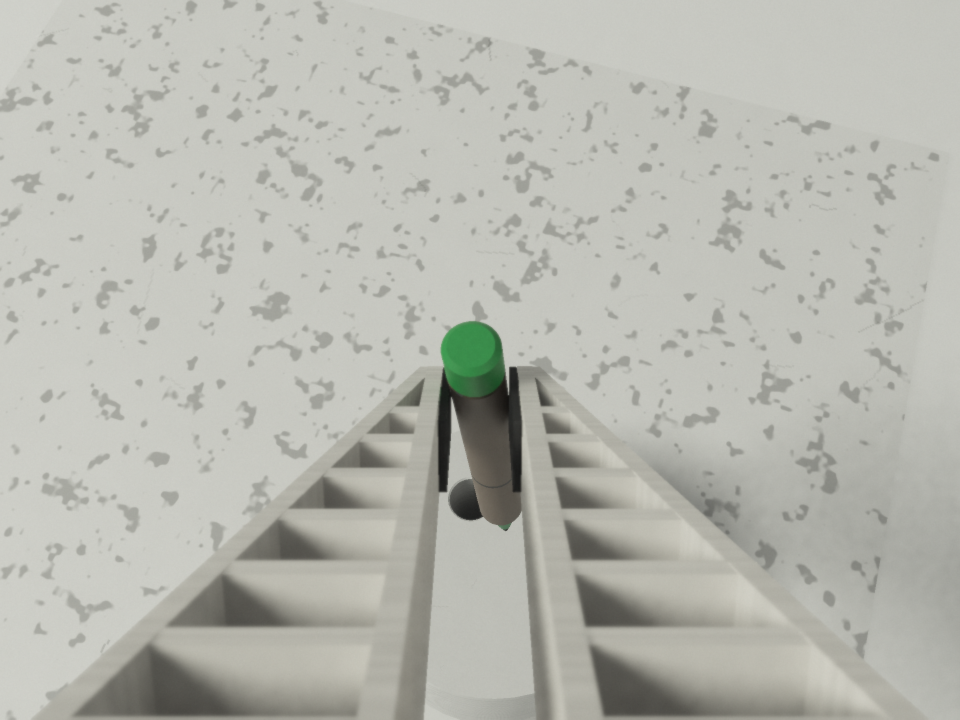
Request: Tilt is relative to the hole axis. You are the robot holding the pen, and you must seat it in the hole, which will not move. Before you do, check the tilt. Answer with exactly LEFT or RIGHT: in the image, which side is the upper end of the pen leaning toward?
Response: LEFT
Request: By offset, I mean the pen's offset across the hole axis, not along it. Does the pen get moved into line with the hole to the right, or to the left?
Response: left
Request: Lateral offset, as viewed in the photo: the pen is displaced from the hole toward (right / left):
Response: Right
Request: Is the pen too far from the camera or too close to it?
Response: Too close to the camera, by 10 mm.
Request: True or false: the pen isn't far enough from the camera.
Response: True
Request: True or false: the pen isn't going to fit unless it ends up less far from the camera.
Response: False
